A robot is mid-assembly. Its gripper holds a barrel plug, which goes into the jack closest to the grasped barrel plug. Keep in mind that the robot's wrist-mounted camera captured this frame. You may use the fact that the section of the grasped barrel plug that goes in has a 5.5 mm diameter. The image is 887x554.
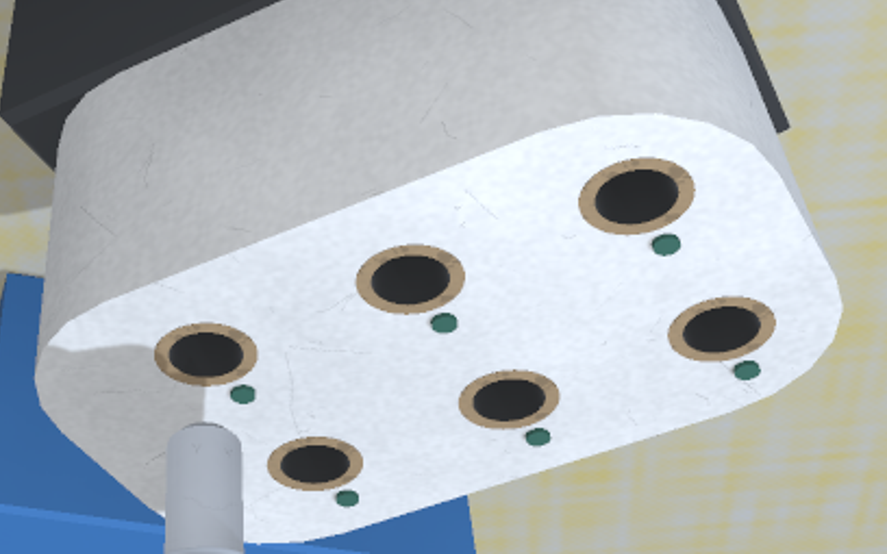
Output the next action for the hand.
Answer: It's lined up and straight, so slide it straight in.
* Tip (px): (204, 437)
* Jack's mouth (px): (206, 354)
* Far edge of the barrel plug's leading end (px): (204, 451)
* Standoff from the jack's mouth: 7.1 mm
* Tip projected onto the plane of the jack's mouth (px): (204, 355)
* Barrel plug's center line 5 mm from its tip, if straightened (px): (204, 499)
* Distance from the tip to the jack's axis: 0.1 mm
